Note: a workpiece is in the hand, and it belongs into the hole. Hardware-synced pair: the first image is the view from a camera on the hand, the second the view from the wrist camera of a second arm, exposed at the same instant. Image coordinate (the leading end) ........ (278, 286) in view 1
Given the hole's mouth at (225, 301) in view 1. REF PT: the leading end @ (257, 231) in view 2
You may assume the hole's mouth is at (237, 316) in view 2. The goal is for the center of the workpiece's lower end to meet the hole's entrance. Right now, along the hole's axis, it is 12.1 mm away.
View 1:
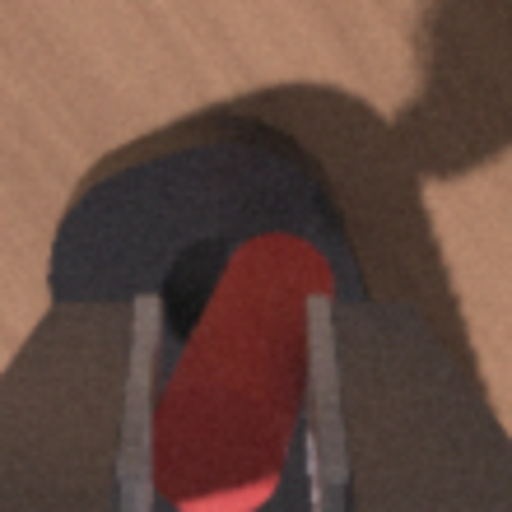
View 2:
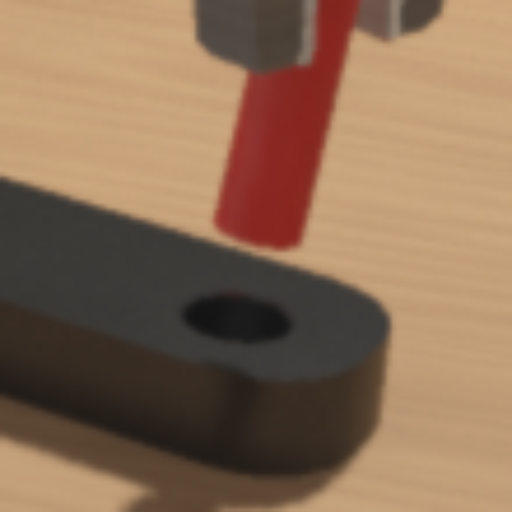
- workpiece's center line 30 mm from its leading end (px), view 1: (225, 419)
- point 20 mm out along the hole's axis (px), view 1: (224, 386)
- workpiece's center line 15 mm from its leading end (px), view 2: (292, 82)
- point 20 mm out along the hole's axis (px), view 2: (258, 125)
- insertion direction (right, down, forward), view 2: [-0.07, 0.94, 0.33]
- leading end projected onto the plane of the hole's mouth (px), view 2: (244, 348)
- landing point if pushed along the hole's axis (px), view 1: (275, 241)
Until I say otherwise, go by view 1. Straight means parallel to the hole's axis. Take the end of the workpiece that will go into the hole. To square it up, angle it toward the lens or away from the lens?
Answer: Toward the lens
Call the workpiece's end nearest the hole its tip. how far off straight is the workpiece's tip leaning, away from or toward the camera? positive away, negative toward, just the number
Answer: +2°
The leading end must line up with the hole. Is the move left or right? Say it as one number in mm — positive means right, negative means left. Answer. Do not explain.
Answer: -4.3
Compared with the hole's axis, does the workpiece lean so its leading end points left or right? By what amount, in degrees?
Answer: right, 8°
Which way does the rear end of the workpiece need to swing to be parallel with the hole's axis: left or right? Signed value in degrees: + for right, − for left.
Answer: 8
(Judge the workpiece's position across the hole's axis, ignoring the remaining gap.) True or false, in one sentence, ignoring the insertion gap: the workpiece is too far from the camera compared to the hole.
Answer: False, it is not too far from the camera.
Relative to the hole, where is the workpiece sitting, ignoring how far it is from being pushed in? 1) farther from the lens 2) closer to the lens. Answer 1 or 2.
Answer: 2
